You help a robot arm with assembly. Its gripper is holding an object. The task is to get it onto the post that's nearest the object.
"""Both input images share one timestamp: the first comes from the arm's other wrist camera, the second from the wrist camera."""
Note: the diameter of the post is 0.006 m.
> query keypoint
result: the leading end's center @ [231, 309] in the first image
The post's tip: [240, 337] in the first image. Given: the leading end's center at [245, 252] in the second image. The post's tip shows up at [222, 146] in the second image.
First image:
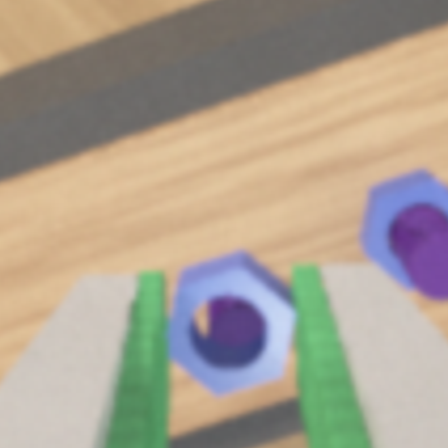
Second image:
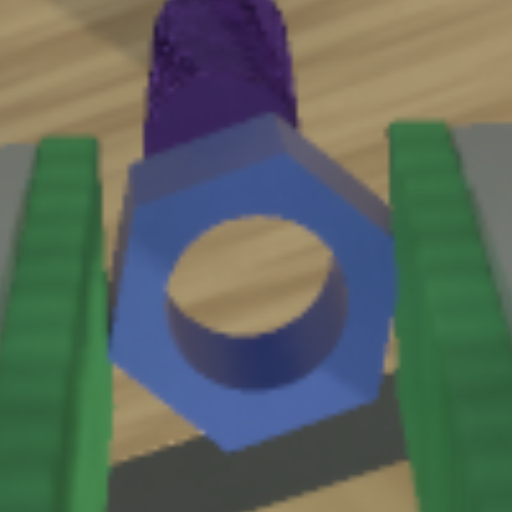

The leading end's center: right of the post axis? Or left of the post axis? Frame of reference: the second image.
Right

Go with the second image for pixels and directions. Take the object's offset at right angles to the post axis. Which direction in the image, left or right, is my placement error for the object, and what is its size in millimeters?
Right, 0.7 mm

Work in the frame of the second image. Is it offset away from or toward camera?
Away

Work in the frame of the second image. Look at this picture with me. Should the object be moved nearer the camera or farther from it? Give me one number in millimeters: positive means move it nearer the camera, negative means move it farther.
+3.4 mm

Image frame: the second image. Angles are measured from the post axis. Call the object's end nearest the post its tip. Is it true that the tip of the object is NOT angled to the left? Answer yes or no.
no

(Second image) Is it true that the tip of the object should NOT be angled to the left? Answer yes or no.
yes

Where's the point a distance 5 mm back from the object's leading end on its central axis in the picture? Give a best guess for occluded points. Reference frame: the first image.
[229, 332]

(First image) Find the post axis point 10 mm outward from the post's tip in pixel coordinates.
[244, 387]

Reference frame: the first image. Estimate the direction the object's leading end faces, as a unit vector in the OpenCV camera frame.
[0.08, -0.17, 0.98]

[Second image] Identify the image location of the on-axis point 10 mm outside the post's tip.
[224, 240]

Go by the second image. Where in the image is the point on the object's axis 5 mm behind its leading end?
[256, 303]

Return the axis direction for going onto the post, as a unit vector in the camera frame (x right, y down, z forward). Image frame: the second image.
[0.02, -0.16, 0.99]

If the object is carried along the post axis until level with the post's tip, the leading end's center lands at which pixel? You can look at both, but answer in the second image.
[244, 232]

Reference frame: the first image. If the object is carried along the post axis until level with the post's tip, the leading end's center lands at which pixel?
[231, 300]
